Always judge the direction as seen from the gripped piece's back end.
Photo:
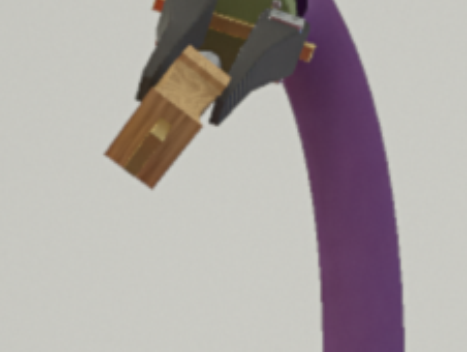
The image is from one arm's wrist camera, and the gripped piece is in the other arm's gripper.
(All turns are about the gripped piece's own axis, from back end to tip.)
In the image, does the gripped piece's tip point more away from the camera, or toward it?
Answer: toward
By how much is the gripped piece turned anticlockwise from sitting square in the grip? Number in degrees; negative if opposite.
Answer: 21
